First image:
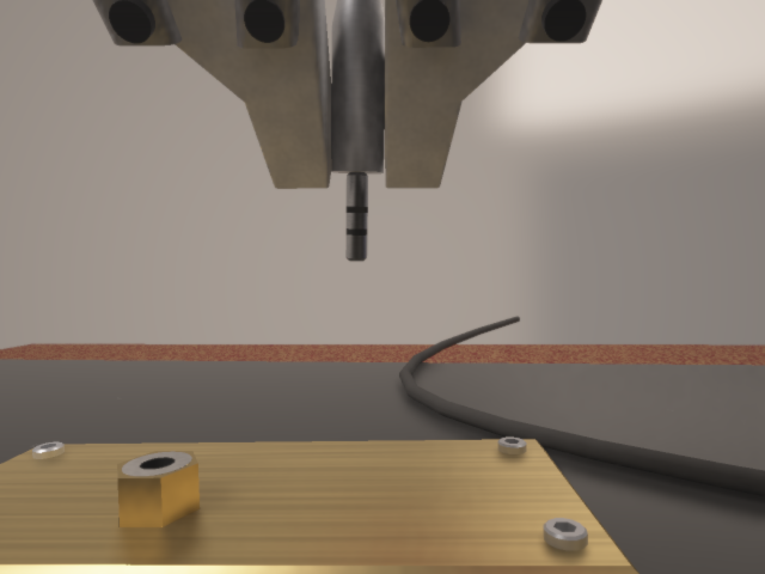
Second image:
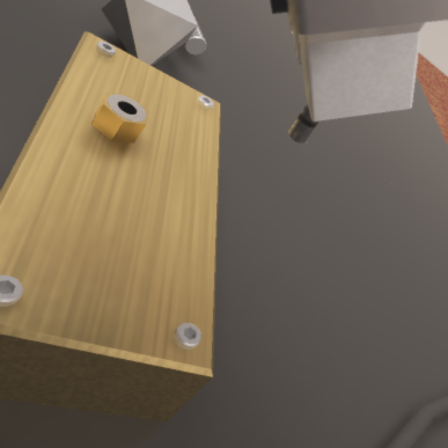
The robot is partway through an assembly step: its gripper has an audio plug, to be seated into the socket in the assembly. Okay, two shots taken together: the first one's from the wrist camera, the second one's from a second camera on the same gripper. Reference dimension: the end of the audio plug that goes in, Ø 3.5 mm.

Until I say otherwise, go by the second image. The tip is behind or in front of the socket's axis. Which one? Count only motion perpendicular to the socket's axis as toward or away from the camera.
in front
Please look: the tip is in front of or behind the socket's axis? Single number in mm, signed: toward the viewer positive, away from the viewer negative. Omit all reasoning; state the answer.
16
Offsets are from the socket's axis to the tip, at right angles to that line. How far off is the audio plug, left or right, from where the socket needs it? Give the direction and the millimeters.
28 mm right
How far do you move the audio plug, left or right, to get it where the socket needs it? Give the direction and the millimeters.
28 mm left
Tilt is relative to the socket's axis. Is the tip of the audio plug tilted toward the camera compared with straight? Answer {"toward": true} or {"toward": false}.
{"toward": false}
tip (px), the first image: [356, 260]
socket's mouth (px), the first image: [157, 463]
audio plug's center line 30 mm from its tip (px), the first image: [358, 65]
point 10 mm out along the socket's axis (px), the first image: [154, 382]
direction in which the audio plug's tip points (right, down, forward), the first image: [-0.02, 0.99, 0.16]
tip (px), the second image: [296, 137]
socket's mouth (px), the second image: [127, 108]
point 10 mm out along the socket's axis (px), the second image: [149, 71]
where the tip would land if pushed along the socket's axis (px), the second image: [224, 223]
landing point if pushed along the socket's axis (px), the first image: [360, 409]
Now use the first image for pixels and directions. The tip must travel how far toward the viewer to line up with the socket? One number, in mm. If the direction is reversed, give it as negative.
16
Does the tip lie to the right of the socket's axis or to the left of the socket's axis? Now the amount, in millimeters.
right, 28 mm
